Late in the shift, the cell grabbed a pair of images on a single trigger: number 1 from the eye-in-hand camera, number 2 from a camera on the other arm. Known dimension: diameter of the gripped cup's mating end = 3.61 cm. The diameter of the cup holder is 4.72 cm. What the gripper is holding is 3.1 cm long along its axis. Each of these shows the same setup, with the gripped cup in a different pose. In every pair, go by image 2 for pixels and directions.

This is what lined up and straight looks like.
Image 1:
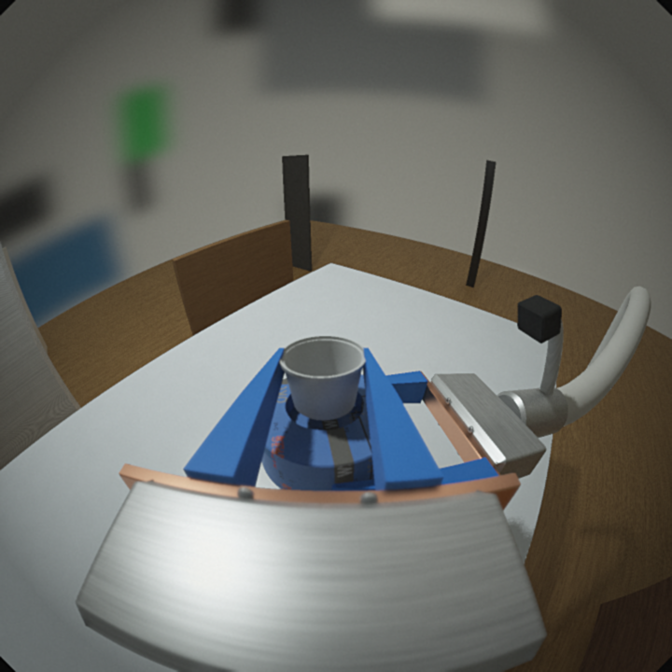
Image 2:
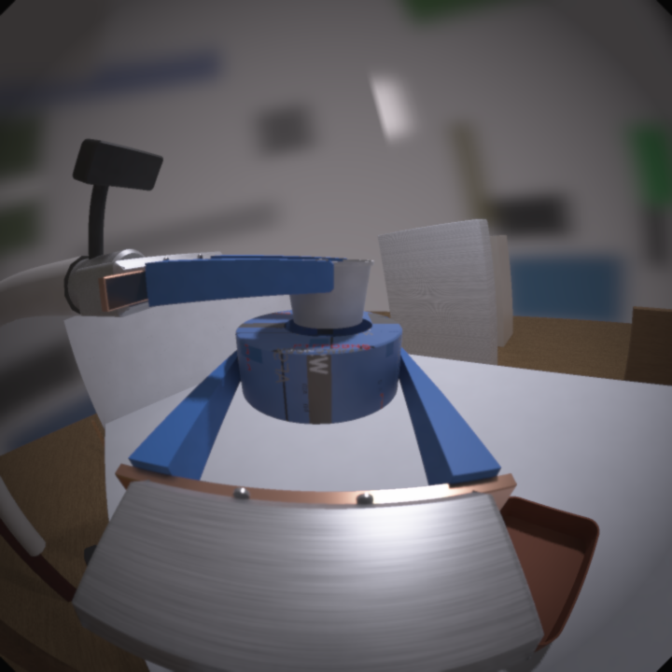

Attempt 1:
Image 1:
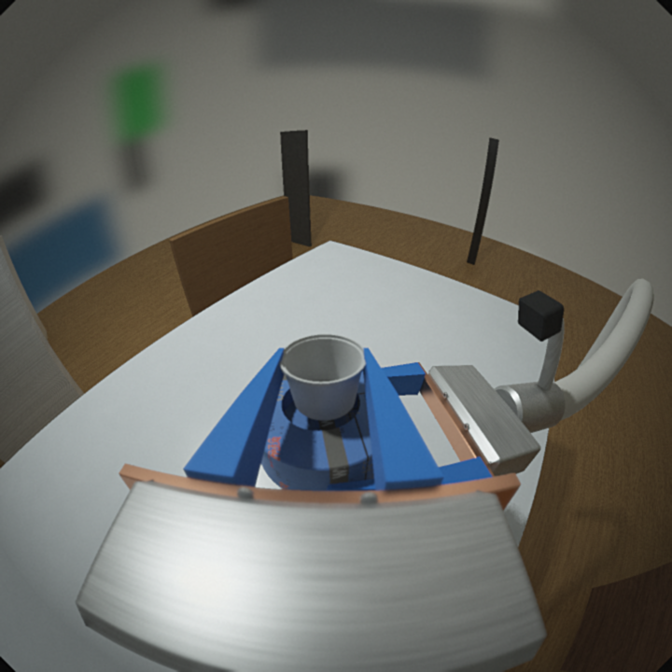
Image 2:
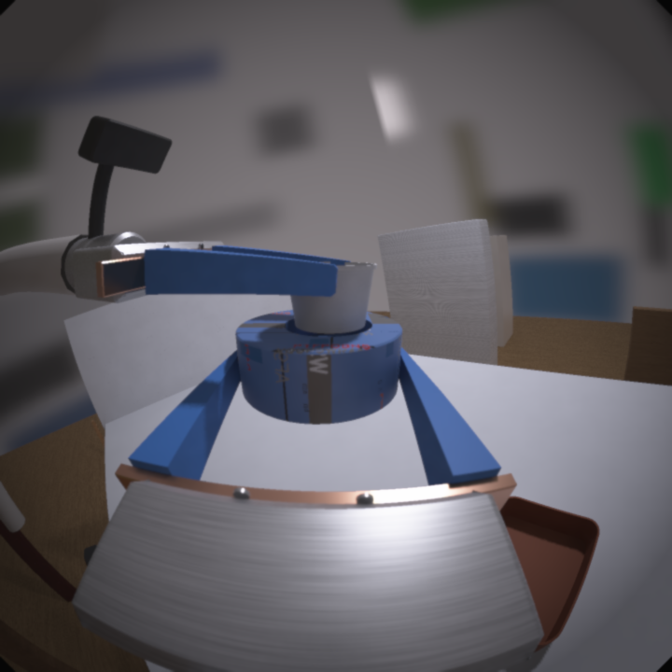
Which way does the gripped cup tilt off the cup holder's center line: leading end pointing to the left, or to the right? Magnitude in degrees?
0°
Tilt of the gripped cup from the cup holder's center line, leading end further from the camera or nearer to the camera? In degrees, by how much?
0°
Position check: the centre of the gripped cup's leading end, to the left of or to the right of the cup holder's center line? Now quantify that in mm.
Right, 1.1 mm
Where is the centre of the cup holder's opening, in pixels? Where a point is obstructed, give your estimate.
(328, 323)

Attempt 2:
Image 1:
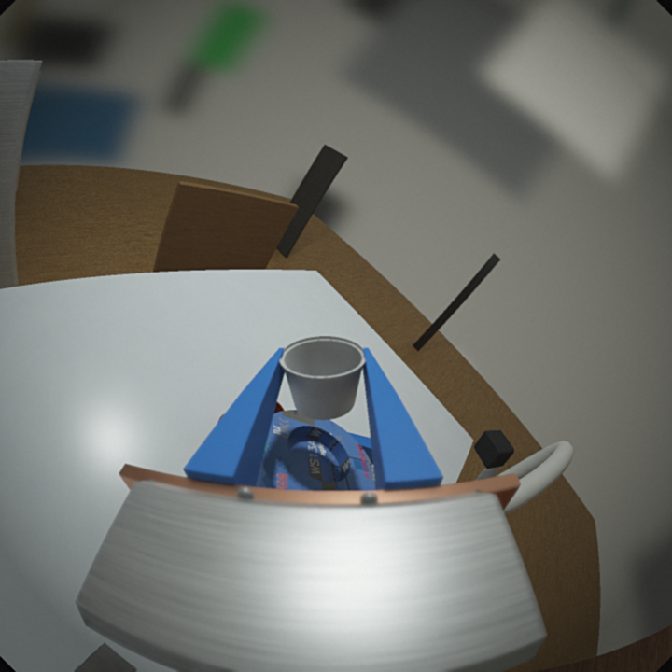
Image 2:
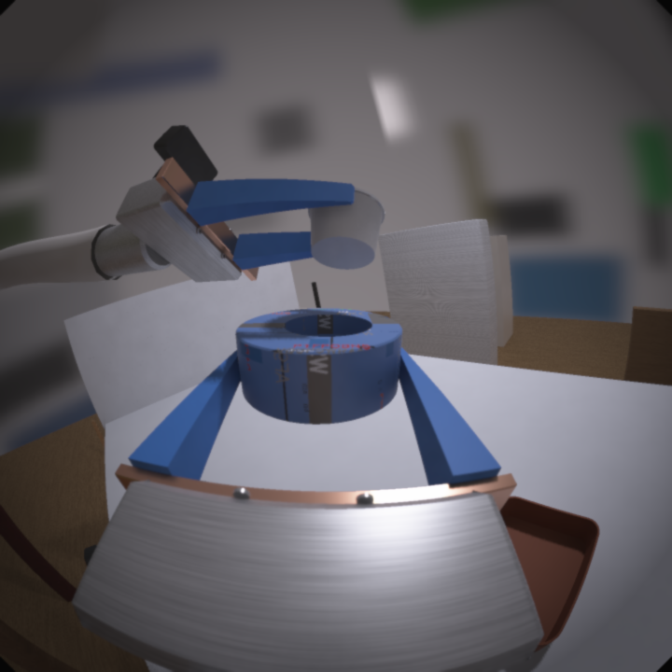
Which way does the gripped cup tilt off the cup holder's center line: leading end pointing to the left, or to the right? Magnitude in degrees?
Left, 5°
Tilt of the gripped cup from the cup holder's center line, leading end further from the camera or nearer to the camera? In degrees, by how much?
Nearer, 31°
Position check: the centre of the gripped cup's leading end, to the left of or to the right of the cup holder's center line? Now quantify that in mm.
Right, 8.2 mm
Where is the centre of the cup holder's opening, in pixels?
(328, 323)

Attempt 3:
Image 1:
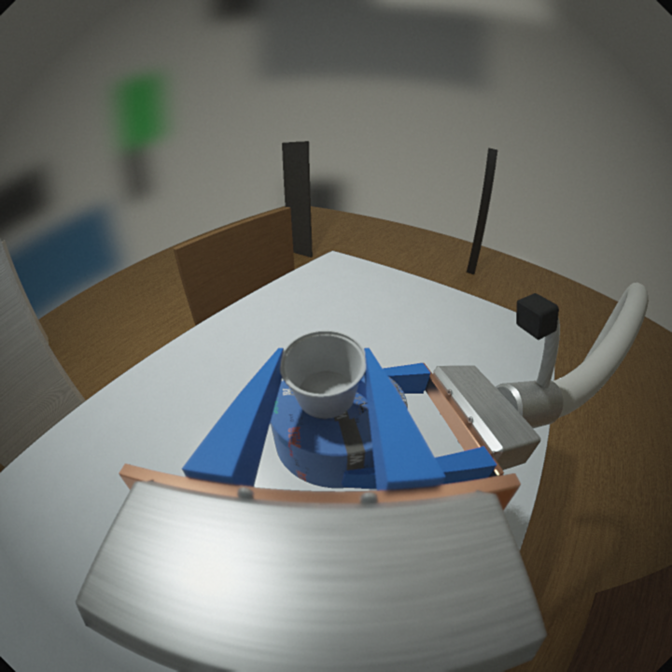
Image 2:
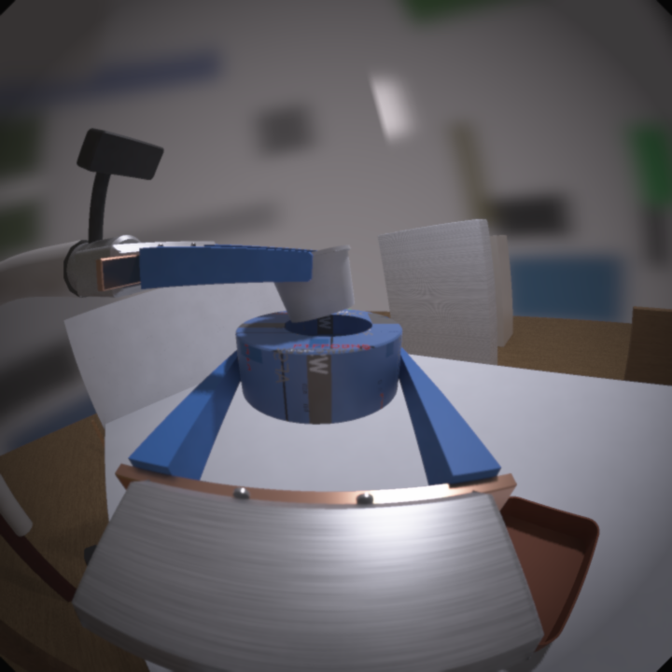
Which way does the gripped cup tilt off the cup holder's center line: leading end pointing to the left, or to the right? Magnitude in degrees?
Right, 15°
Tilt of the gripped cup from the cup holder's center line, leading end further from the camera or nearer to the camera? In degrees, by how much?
Nearer, 5°
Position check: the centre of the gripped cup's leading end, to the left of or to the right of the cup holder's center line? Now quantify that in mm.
Left, 2.7 mm
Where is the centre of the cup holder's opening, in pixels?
(328, 323)

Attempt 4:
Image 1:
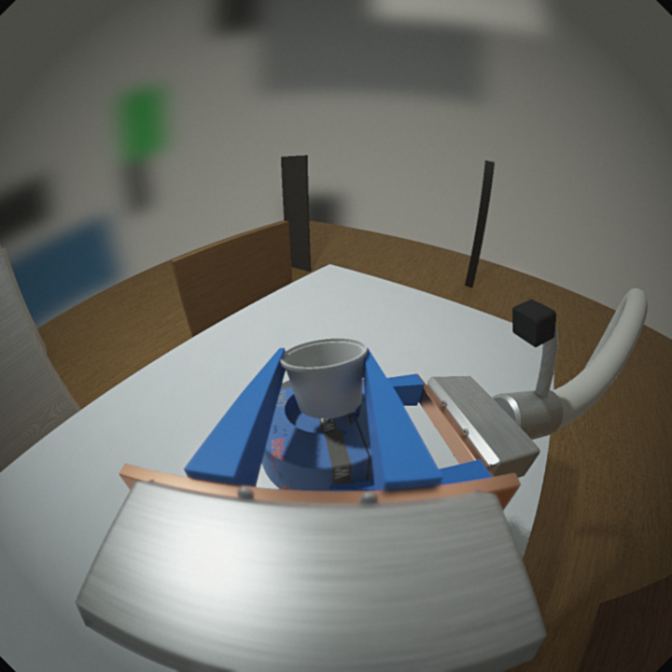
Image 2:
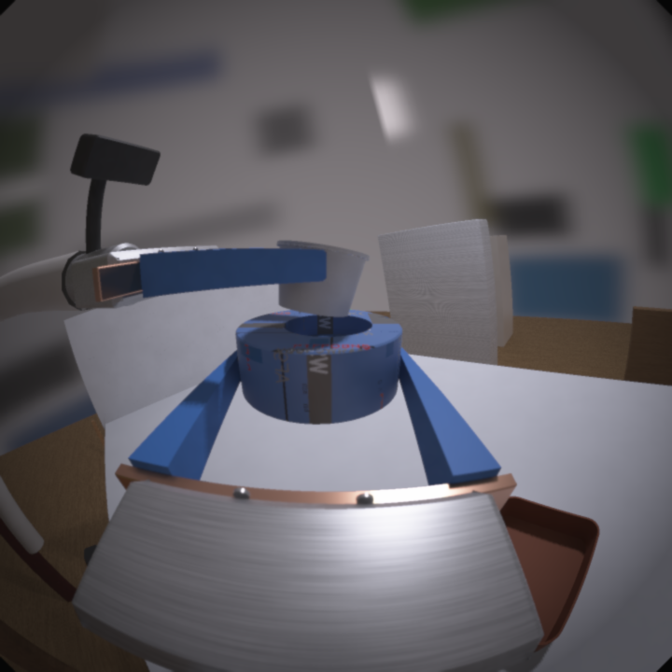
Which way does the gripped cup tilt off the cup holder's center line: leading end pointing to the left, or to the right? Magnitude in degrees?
Left, 10°
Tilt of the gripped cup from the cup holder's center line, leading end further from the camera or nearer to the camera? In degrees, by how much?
Nearer, 4°
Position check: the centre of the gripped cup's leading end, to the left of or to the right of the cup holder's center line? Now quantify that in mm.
Left, 7.5 mm
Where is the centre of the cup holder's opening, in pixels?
(328, 323)

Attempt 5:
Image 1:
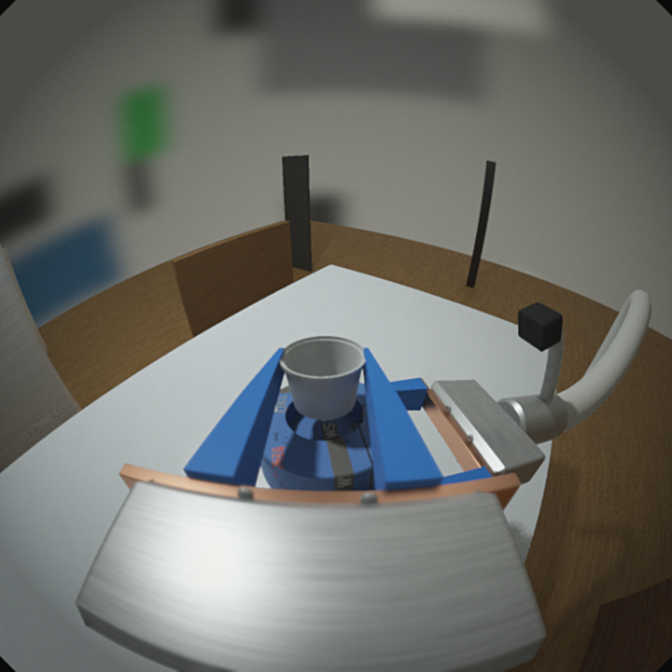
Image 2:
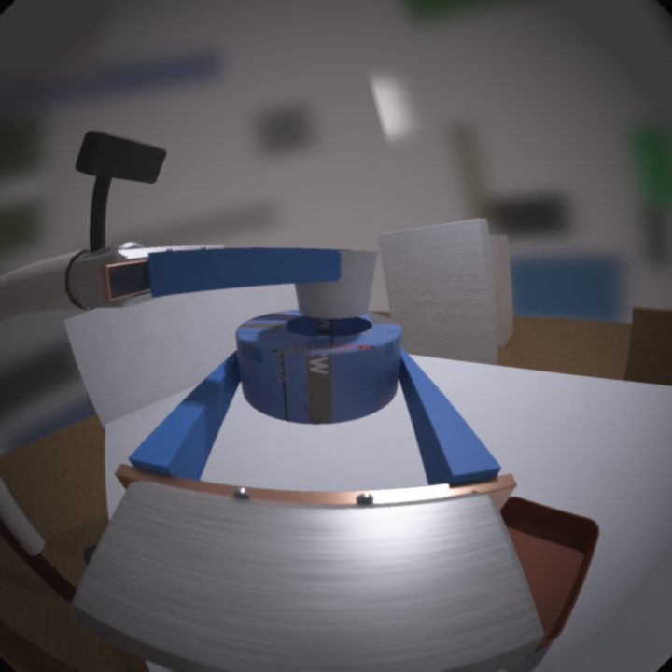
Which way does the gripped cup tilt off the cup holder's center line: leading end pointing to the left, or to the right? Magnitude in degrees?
0°
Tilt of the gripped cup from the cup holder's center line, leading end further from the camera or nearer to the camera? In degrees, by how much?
0°
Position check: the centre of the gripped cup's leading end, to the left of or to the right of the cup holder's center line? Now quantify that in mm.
Right, 3.1 mm
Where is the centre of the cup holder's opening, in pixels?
(328, 323)
